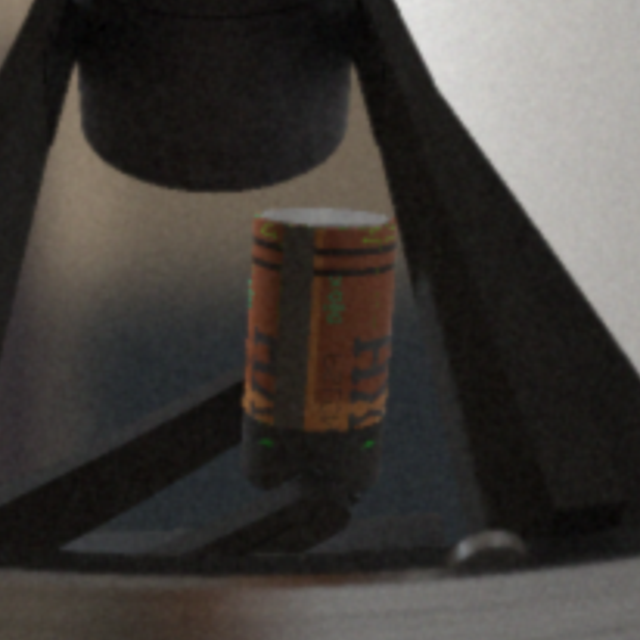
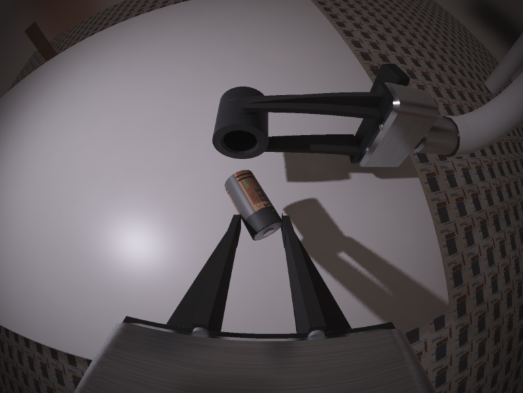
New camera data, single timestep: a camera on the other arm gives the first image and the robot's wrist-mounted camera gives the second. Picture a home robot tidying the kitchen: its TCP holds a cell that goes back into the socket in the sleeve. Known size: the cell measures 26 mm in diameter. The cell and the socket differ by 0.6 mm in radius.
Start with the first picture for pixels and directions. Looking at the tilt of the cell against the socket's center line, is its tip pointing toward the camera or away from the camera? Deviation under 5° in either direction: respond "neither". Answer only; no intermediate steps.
away

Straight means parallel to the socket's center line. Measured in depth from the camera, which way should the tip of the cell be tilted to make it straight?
Toward the camera

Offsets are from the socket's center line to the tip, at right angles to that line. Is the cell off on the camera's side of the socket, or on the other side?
the other side
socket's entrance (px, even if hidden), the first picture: (214, 114)
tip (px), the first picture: (326, 216)
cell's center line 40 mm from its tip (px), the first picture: (313, 425)
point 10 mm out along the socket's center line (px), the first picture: (214, 163)
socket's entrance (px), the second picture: (240, 143)
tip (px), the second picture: (238, 180)
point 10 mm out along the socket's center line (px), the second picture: (239, 153)
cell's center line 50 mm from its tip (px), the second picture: (268, 231)
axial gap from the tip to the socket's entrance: 22.8 mm
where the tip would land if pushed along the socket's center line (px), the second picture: (240, 157)
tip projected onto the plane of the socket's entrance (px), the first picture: (333, 110)
